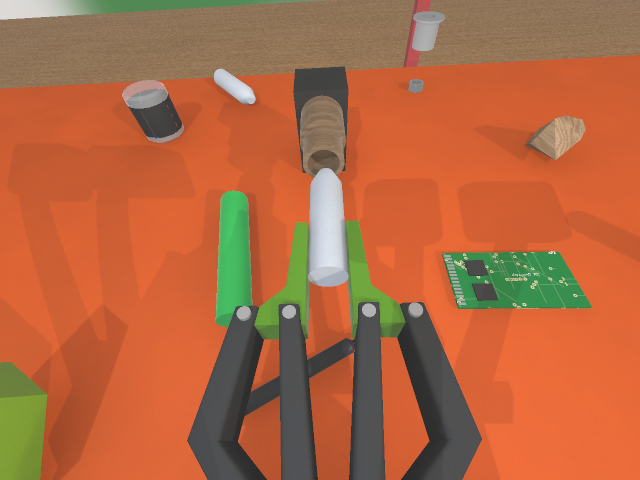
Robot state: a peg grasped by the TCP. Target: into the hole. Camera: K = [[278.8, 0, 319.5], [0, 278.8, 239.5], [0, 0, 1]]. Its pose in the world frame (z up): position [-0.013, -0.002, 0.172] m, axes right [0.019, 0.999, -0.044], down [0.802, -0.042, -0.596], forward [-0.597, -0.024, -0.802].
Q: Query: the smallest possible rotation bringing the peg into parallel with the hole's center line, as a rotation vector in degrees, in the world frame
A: [0, 0, 1]
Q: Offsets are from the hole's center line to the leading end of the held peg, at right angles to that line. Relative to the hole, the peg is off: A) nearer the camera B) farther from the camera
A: B
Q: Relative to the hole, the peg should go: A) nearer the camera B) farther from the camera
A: A
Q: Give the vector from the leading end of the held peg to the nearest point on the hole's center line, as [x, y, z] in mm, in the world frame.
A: [0.0, -0.9, 5.7]
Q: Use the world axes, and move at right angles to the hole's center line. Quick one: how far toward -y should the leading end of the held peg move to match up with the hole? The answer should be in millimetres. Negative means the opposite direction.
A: 0.9
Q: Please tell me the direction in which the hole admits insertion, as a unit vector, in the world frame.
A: [-1.00, 0.00, 0.00]
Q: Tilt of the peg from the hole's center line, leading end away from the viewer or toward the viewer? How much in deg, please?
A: 0 degrees
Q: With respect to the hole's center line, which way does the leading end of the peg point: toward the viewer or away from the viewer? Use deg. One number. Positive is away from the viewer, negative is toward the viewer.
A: 0
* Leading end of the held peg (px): [325, 174]
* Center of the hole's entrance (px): [323, 163]
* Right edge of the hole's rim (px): [339, 163]
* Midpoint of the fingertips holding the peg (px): [327, 232]
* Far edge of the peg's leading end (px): [326, 180]
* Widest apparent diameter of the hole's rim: 32 px
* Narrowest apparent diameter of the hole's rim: 26 px
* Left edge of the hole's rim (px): [307, 164]
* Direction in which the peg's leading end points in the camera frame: [0.00, -0.80, 0.60]
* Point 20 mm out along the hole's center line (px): [324, 190]
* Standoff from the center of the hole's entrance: 1.6 mm
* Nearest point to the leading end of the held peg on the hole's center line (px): [323, 165]
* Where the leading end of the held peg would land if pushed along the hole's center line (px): [325, 172]
